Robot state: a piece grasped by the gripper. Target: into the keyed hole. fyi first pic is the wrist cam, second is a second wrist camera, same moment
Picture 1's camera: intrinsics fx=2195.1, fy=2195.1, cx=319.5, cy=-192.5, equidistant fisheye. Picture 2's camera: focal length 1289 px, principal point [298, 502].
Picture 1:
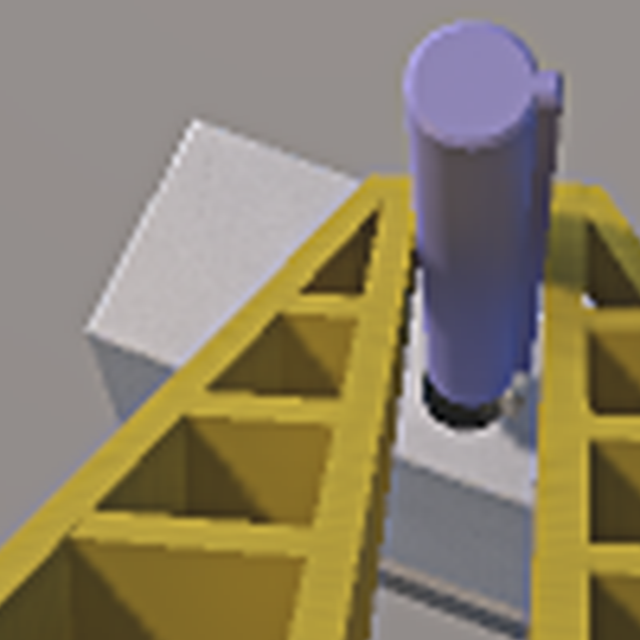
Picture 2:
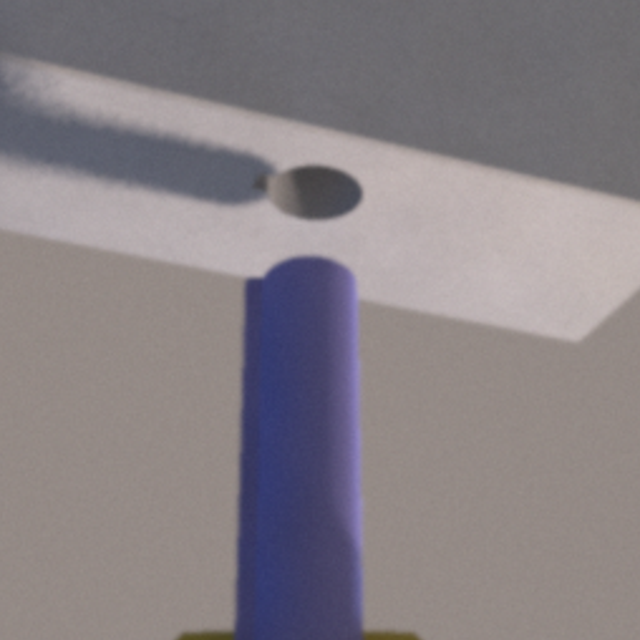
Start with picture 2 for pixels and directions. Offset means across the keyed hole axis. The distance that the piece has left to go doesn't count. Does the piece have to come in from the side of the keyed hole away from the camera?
No
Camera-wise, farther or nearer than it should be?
Nearer
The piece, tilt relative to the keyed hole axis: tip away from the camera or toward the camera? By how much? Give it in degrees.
Away, 6 deg
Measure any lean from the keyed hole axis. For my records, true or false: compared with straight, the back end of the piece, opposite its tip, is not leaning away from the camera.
True
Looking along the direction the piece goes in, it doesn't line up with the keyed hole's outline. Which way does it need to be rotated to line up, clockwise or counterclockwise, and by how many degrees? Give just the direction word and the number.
clockwise 18
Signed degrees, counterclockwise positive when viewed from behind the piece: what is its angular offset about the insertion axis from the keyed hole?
+18
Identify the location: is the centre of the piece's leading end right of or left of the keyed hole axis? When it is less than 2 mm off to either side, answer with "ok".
ok
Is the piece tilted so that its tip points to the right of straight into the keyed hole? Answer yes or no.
no
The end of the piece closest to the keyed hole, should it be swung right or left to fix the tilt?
It should be swung right.
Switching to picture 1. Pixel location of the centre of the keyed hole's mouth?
[466, 389]
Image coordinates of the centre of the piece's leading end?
[472, 362]
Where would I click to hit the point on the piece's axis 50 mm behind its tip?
[472, 230]
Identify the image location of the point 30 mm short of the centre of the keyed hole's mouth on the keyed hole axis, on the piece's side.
[475, 295]
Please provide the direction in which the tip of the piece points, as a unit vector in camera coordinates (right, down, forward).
[0.06, 0.47, 0.88]
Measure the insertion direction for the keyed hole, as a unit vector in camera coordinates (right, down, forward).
[0.03, 0.56, 0.83]
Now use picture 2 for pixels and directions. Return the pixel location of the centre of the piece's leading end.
[309, 281]
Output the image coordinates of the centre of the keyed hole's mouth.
[315, 193]
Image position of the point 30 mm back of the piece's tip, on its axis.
[308, 540]
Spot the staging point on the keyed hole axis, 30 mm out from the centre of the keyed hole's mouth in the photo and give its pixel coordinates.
[306, 447]
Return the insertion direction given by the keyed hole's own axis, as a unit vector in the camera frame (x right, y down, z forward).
[0.03, -0.93, 0.36]
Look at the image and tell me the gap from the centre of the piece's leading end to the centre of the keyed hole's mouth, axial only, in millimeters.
11.3 mm
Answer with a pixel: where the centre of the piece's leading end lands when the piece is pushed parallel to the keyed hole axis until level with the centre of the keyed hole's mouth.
[312, 189]
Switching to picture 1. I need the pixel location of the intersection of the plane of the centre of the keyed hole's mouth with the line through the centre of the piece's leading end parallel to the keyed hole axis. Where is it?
[468, 395]
